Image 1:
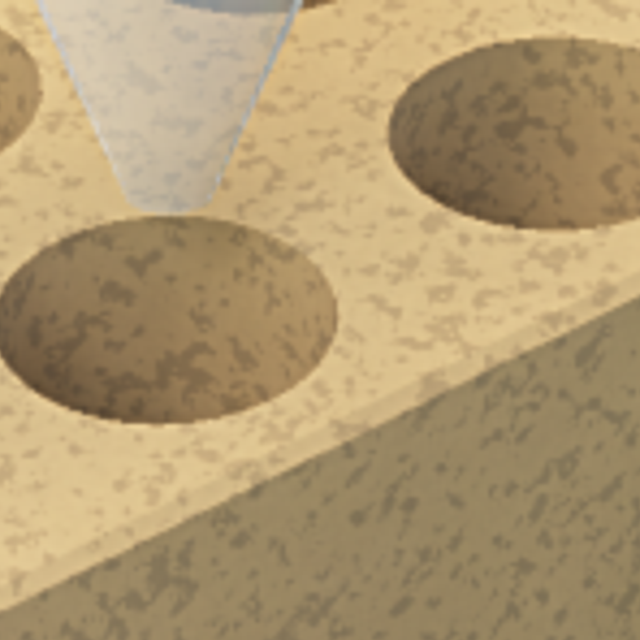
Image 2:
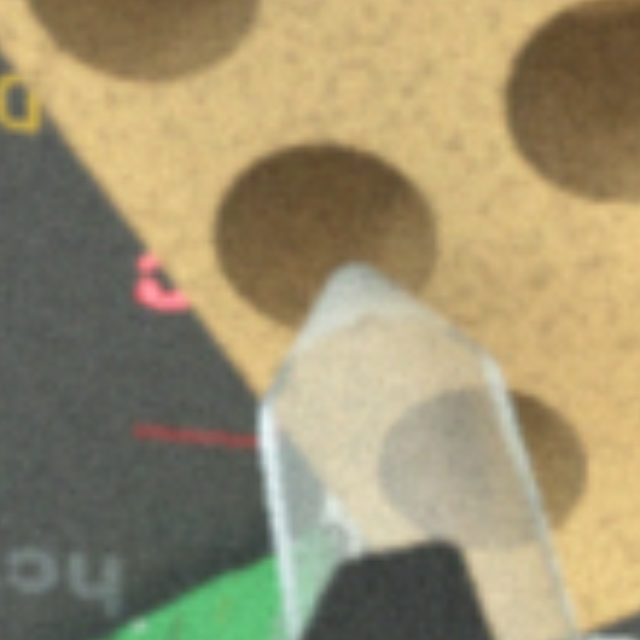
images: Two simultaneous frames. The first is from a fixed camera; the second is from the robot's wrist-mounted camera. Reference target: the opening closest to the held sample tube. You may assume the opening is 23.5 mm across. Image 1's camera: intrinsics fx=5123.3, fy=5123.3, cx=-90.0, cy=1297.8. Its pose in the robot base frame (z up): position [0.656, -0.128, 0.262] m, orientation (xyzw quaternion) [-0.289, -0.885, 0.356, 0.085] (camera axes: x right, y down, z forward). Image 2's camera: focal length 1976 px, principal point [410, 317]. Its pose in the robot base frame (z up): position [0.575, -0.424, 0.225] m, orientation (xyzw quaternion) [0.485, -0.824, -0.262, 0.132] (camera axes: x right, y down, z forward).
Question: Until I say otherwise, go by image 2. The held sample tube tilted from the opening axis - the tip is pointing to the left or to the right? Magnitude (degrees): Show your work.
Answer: Tip at [355, 288]
30 mm back along its center line: [399, 485]
If it were straight, that would be at [335, 475]
The difference has a component of 64.8 px to the right
At about 11.36 px/mm, that's 64.8 / 11.36 = 5.7 mm
Its back end leans asin(5.7 / 30) = 11° that way, so its tip points to the left
Answer: 11° left

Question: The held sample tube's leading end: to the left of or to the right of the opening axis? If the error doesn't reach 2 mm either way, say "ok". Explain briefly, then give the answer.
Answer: Tip at [355, 288], opening at [325, 242]
Gap along the axis ≈ 7.3 mm
Pushed straight in, it lands at [359, 249]
Its miss has a component of 35.1 px to the right
Scale that way ≈ 9.69 px/mm
Offset = 35.1 / 9.69 = 3.6 mm
Answer: right
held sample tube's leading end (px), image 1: [169, 196]
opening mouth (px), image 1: [164, 317]
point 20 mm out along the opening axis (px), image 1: [159, 64]
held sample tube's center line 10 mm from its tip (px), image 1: [169, 54]
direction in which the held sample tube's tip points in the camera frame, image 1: [0.03, 0.81, 0.59]
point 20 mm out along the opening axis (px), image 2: [310, 353]
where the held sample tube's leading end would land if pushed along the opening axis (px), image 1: [171, 285]
